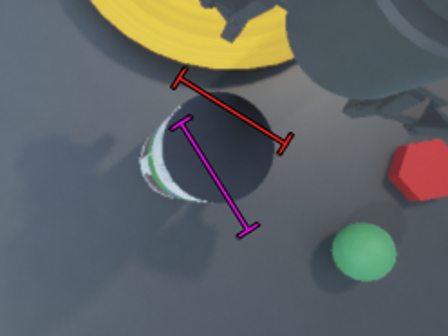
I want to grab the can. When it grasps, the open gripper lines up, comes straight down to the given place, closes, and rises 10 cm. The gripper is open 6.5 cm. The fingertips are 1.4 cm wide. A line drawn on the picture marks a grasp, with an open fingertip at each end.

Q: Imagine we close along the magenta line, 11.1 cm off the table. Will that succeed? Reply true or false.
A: false
